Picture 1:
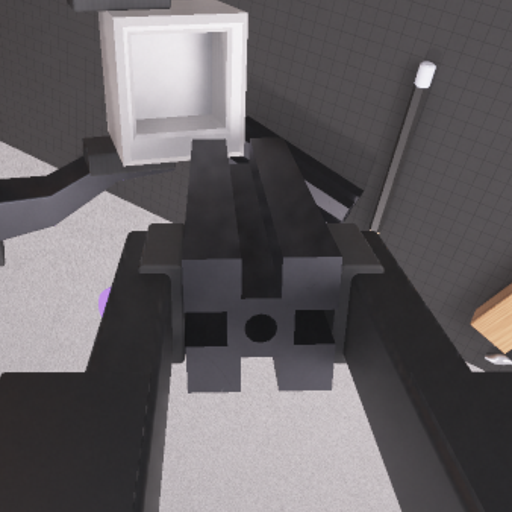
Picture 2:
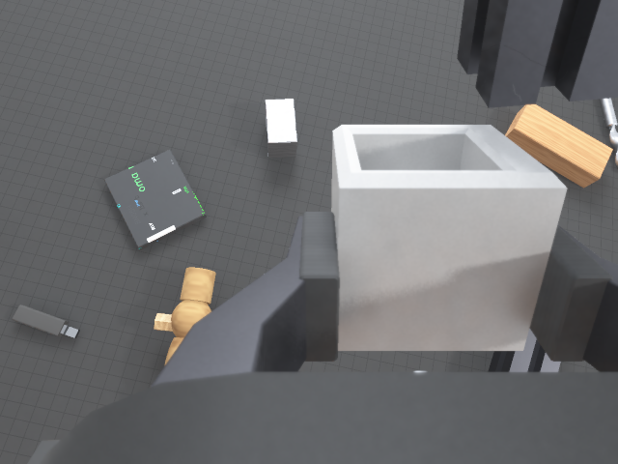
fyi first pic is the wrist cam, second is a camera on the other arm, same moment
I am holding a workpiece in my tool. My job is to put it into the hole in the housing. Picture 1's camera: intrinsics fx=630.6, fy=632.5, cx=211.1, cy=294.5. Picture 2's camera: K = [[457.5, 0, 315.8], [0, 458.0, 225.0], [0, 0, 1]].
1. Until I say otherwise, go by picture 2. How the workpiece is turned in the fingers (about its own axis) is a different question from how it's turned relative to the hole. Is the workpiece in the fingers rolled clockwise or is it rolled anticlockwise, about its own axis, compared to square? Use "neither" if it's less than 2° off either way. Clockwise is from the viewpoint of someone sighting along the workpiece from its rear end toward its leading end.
neither
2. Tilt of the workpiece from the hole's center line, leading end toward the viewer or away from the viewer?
Away
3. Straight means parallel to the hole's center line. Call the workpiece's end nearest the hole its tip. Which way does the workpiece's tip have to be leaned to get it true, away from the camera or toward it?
Toward
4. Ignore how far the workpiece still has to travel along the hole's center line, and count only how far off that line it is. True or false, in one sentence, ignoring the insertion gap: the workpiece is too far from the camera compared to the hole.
True, it is too far from the camera.
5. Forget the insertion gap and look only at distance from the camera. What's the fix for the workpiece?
Move it toward the camera.
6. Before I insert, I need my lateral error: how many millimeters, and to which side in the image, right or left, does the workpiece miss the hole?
23.2 mm, right
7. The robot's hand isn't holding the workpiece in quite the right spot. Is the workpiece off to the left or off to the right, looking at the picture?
It's off to the right.
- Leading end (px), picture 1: (237, 182)
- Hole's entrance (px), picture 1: (181, 85)
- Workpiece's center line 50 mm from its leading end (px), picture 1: (246, 236)
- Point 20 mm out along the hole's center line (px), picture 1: (196, 99)
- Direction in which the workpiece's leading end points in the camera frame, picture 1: [-0.01, -0.44, 0.90]
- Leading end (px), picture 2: (529, 76)
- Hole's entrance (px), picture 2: (420, 146)
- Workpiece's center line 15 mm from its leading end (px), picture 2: (543, 15)
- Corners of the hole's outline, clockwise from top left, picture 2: (352, 129), (465, 129), (508, 168), (362, 168)
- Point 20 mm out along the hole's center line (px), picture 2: (429, 60)
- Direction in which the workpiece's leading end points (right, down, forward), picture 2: [0.08, 0.74, 0.67]
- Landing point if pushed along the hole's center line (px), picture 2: (518, 129)
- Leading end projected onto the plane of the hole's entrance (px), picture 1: (226, 169)
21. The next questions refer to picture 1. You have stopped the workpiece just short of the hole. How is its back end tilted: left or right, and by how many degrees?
Left, 15°
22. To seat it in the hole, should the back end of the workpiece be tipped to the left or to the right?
right
